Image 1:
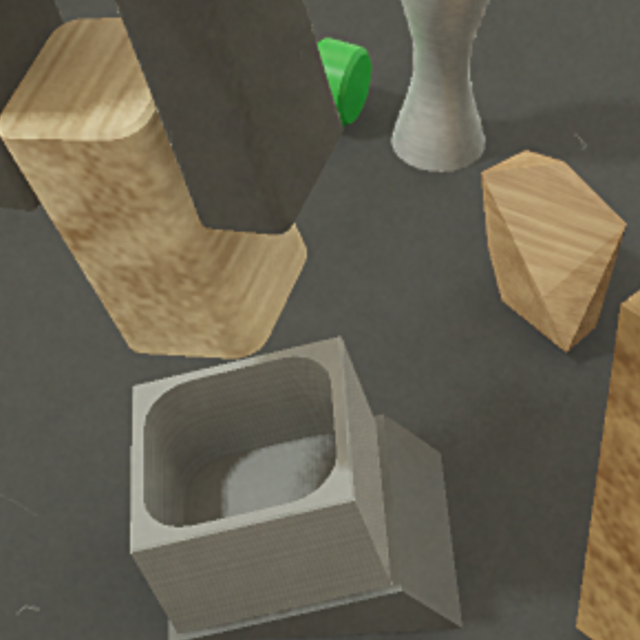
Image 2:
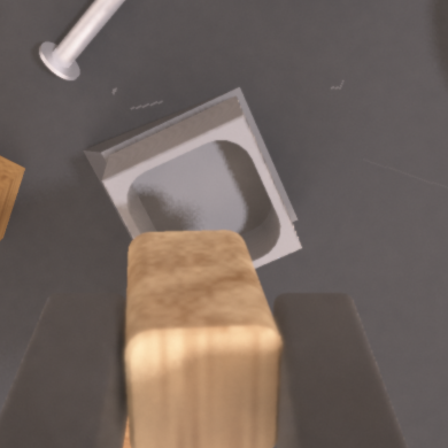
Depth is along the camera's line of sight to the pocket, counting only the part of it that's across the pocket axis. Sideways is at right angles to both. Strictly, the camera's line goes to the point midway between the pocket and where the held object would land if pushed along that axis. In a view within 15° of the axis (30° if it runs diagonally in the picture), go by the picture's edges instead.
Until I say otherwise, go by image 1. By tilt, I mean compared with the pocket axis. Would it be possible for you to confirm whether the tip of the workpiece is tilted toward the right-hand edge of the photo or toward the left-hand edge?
It is tilted toward the right-hand edge.
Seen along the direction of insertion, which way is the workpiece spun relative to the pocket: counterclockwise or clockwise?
It's spun clockwise.
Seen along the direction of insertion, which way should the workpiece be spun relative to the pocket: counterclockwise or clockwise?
It should be spun counterclockwise.
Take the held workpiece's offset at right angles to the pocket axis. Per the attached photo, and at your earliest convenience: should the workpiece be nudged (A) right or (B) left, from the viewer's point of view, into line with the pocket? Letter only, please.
B
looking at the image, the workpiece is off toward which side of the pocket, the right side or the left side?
the right side
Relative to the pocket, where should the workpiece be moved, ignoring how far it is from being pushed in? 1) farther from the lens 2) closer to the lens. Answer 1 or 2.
2
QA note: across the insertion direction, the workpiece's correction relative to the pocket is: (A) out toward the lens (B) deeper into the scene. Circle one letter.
A
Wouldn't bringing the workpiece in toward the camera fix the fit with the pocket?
Yes
